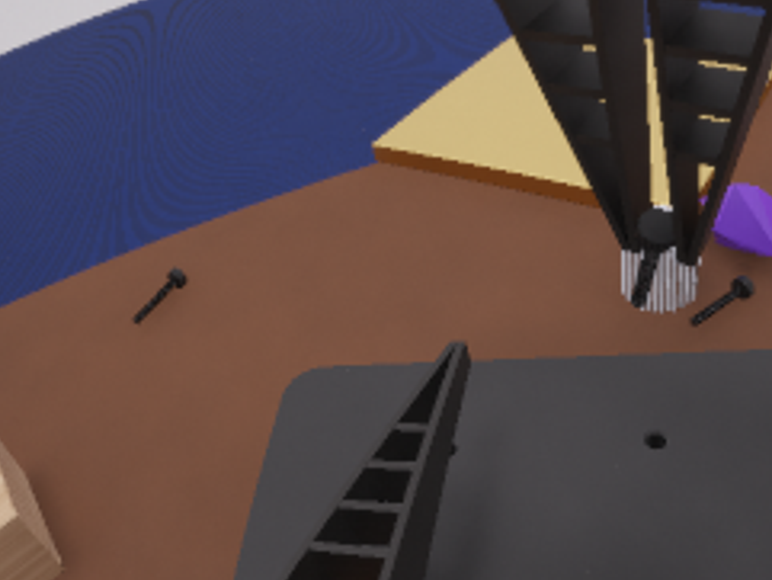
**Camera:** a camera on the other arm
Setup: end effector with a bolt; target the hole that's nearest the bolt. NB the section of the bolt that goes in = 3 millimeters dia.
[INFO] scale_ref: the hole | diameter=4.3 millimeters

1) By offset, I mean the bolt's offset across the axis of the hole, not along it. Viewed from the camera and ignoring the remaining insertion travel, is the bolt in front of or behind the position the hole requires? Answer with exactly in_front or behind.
behind

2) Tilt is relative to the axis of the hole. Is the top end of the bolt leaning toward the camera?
Yes

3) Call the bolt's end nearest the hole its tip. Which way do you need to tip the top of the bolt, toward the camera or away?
away

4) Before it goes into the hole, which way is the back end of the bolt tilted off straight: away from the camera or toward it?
The back end is tilted 18.0° toward the camera.

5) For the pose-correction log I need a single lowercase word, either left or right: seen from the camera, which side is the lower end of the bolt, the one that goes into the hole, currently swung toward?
left

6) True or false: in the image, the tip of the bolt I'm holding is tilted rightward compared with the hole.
False

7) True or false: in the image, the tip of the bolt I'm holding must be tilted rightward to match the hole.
True

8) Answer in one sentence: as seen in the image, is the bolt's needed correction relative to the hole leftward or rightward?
Its needed correction is rightward.

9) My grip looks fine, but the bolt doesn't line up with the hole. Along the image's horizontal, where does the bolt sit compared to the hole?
To the left of it.
